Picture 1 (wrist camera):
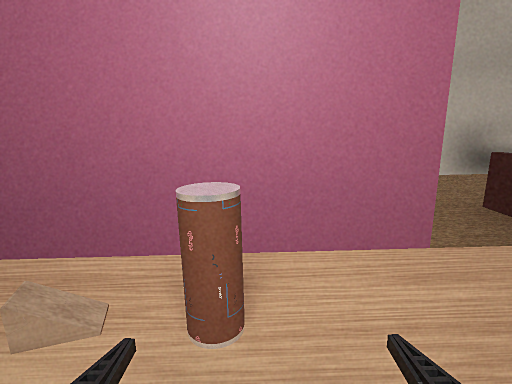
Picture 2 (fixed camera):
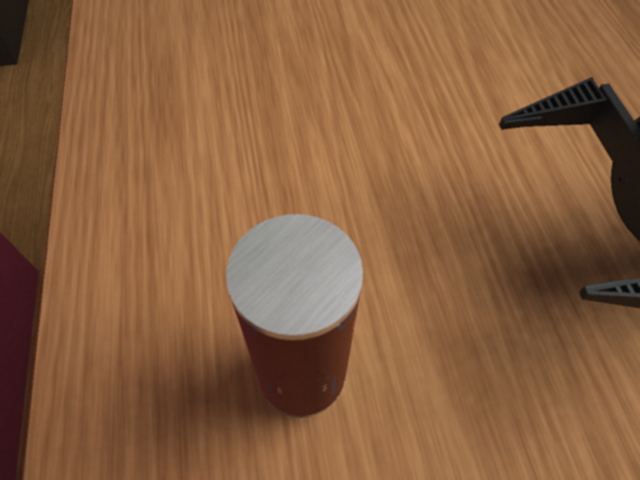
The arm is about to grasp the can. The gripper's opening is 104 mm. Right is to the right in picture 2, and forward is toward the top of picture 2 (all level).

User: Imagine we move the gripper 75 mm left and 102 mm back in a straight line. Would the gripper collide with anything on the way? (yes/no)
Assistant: no
